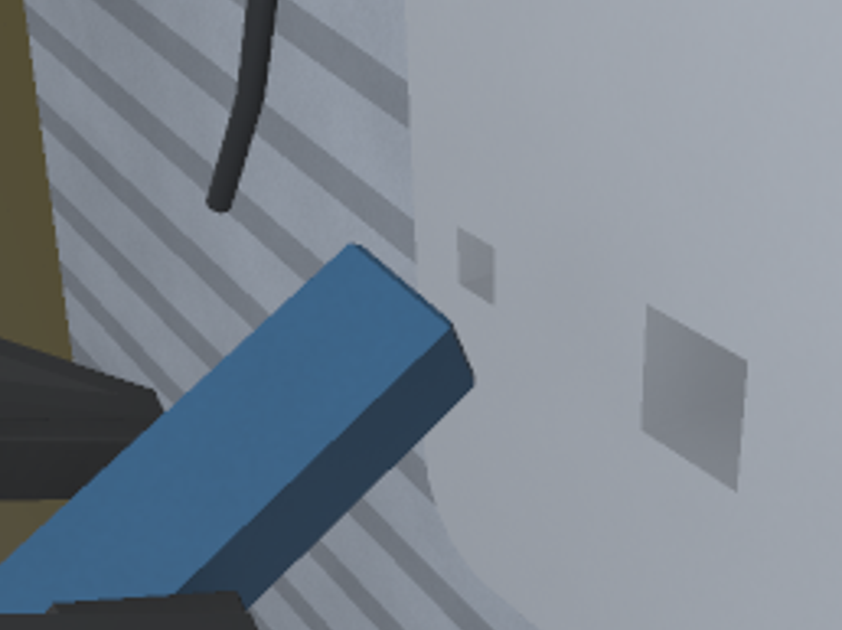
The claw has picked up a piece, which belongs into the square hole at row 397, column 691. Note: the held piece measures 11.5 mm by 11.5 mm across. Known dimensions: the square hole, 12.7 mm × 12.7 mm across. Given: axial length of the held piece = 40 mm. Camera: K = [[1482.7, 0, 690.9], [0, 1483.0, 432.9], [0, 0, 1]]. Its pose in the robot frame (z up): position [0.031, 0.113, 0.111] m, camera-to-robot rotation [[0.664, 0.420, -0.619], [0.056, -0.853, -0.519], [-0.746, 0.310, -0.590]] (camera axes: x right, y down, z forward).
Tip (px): (419, 311)
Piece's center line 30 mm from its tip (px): (144, 573)
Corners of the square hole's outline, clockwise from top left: (646, 303), (748, 361), (736, 492), (640, 430)
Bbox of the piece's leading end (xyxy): [362, 245, 474, 373]
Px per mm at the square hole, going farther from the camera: 7.0
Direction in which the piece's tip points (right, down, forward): [0.67, -0.70, 0.25]
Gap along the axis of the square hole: 17 mm
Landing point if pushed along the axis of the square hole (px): (577, 263)
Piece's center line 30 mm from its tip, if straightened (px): (59, 421)
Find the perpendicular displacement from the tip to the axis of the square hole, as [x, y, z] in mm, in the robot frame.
[15.9, -6.5, 0.0]
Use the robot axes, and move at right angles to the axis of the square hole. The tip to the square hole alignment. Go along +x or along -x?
+x
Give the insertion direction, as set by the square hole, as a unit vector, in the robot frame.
[0.00, 0.00, -1.00]
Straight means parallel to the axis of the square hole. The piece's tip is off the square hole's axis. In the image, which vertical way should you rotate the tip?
Down
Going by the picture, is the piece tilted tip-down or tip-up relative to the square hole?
tip-up
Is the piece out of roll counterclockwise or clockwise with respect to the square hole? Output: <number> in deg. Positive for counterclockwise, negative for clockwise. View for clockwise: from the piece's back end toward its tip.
-23
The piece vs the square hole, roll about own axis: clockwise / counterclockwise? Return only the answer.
Clockwise
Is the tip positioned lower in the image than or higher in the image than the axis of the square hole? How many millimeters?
Higher, 14 mm
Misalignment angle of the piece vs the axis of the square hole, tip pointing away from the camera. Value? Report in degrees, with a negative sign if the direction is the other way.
-18
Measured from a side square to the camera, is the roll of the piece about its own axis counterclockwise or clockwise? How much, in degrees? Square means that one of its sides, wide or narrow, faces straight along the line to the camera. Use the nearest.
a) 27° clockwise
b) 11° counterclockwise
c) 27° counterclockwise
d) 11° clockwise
c
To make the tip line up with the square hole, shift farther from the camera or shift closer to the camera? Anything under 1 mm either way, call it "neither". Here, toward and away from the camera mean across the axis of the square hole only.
Closer
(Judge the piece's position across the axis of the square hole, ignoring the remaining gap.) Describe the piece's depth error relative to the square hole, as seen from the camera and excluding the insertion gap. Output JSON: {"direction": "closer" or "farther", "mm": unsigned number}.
{"direction": "farther", "mm": 9}
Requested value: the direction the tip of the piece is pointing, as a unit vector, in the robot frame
[0.00, 0.51, -0.86]
